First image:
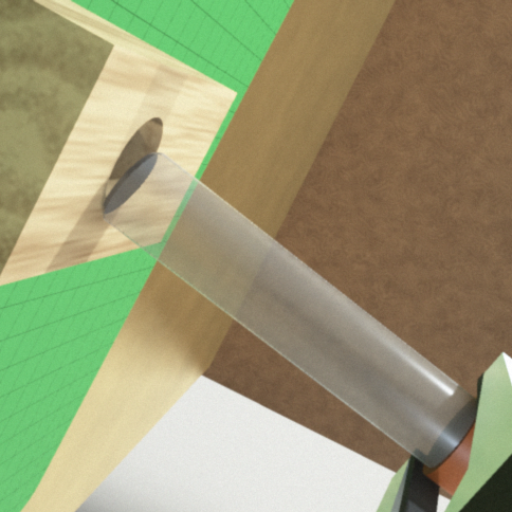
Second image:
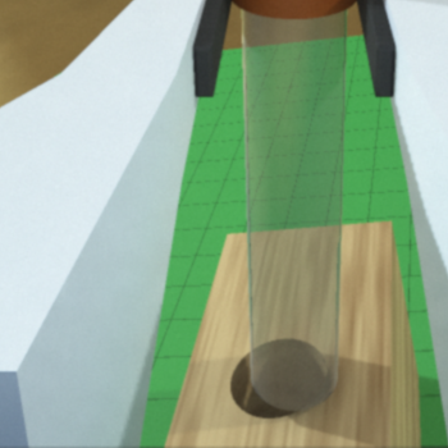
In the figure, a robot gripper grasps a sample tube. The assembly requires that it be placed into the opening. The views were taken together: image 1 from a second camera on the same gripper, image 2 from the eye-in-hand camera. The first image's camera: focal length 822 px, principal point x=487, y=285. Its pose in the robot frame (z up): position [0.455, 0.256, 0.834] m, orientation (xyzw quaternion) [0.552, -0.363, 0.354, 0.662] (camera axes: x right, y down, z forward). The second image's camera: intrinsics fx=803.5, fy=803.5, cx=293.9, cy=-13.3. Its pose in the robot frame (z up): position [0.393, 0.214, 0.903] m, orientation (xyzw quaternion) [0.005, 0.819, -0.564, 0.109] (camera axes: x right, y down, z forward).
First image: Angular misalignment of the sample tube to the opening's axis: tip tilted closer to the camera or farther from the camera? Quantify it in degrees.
closer, 2.3°

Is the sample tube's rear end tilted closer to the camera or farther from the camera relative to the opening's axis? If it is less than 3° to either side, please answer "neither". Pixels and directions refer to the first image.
neither

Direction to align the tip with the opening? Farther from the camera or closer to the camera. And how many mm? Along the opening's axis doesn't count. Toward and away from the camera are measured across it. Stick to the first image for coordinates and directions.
farther, 1.2 mm

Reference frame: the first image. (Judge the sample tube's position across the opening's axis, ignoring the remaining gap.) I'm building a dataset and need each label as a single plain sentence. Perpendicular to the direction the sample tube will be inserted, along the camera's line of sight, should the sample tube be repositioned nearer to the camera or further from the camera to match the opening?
It should be repositioned further from the camera.

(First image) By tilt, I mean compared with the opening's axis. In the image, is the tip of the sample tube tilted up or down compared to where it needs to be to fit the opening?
up

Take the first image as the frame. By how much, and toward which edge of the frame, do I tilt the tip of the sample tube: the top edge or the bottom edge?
10.4° toward the bottom edge

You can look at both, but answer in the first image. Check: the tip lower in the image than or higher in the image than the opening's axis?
lower

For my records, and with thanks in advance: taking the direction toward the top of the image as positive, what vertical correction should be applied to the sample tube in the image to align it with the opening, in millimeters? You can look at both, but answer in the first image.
+3.7 mm
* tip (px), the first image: x=130, y=183
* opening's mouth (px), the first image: x=135, y=161
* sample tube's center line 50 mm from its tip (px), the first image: x=355, y=357
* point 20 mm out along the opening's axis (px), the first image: x=237, y=216
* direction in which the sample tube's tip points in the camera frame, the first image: [-0.77, -0.62, -0.15]
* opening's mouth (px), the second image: x=278, y=376
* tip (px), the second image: x=294, y=377
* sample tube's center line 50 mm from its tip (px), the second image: x=294, y=134
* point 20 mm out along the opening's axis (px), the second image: x=256, y=289
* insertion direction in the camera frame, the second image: [0.18, 0.92, 0.34]
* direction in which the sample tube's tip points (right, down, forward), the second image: [0.00, 0.93, 0.36]
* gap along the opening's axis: 1.4 mm
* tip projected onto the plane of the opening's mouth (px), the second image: x=295, y=383
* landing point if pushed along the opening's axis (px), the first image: x=122, y=179
